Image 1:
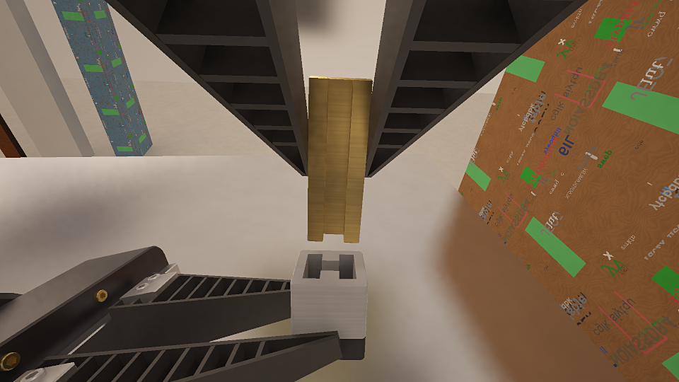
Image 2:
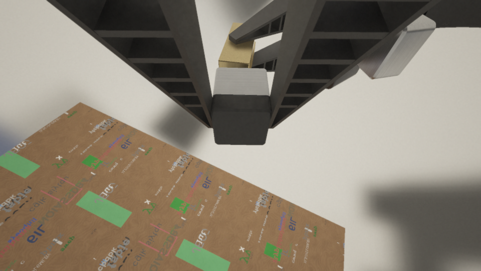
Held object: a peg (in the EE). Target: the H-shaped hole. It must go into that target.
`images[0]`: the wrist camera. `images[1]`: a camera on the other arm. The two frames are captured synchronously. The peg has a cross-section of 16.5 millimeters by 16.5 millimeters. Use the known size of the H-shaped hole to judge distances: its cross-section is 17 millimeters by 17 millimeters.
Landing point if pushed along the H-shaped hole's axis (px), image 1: (333, 260)
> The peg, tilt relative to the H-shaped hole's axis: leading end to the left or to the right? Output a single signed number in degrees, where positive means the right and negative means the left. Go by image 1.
-1
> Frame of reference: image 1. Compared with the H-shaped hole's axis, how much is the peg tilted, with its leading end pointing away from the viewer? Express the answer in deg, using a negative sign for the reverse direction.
8
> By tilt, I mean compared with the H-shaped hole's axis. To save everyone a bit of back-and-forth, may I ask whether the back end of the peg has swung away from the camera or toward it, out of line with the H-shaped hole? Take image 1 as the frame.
Toward
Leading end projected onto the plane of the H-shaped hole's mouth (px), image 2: (233, 89)
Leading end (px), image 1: (333, 230)
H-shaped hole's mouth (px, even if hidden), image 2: (240, 88)
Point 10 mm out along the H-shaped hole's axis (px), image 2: (240, 76)
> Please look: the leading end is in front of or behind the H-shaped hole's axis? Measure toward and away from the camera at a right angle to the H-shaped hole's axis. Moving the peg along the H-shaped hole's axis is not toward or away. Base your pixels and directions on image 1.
Behind
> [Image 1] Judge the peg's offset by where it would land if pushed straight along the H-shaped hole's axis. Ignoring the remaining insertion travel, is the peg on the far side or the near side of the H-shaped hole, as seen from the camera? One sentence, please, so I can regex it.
It is on the far side.
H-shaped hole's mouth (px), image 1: (330, 265)
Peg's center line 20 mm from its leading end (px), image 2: (238, 57)
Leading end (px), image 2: (233, 75)
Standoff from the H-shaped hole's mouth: 11.4 mm
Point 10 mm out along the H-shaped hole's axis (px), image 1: (330, 238)
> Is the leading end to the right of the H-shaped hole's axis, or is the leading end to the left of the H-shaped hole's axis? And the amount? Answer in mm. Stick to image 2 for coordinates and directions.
Left, 3.9 mm
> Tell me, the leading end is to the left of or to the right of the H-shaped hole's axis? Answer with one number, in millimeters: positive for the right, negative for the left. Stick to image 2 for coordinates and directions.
-3.9
